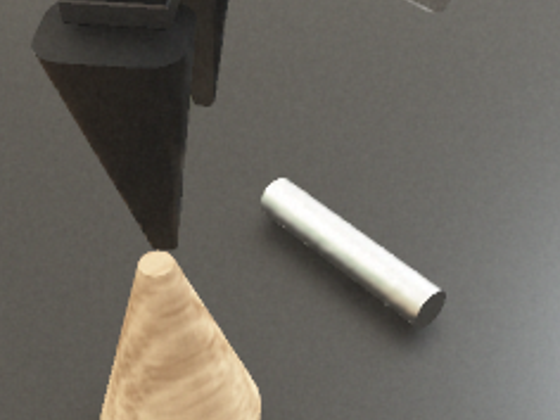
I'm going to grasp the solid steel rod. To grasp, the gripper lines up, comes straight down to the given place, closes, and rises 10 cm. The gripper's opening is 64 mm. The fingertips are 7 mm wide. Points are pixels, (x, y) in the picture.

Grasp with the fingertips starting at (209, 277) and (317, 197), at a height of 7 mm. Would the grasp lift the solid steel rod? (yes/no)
yes
